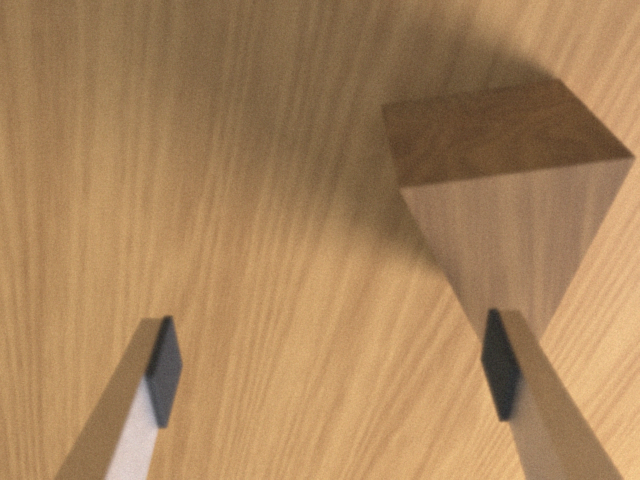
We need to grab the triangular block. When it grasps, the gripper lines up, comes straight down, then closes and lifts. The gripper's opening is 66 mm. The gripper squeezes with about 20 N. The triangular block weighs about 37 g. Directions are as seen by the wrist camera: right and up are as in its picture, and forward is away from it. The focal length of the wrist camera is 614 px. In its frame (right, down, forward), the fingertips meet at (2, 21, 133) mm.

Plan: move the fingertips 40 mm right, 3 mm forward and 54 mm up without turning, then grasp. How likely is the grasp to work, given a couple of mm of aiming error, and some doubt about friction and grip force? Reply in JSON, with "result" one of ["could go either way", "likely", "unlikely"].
{"result": "could go either way"}

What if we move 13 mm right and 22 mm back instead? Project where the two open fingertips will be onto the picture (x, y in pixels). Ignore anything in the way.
(224, 359) and (589, 351)

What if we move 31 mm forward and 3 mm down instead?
(205, 332) and (452, 326)

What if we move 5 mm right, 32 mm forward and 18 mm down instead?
(225, 388) and (471, 383)

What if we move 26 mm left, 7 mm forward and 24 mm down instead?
(73, 438) and (361, 433)
